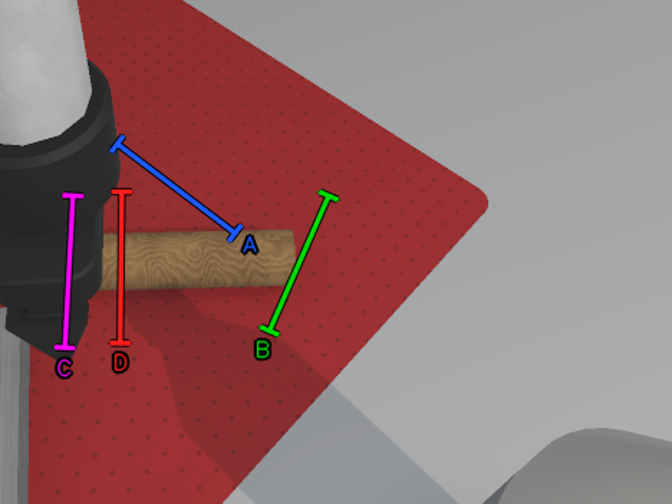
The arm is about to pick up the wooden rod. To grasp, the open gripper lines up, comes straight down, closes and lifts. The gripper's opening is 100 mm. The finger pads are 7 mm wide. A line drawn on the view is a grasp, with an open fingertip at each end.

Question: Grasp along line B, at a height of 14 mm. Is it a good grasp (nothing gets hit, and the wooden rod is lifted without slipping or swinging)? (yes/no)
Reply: no
